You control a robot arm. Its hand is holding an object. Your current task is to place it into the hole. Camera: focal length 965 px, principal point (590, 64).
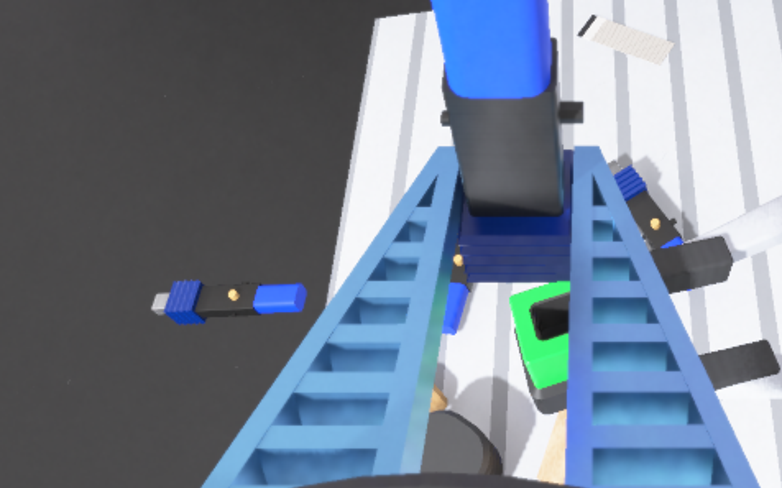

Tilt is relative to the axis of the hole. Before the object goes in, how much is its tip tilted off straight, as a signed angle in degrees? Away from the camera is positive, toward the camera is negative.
+5°
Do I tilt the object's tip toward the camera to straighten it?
Yes.
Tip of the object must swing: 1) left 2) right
2
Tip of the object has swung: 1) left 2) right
1
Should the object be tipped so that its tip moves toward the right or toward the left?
Its tip should move toward the right.
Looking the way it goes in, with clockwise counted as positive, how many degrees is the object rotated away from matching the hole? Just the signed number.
+16
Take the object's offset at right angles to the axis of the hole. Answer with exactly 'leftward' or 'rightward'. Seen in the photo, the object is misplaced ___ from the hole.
leftward
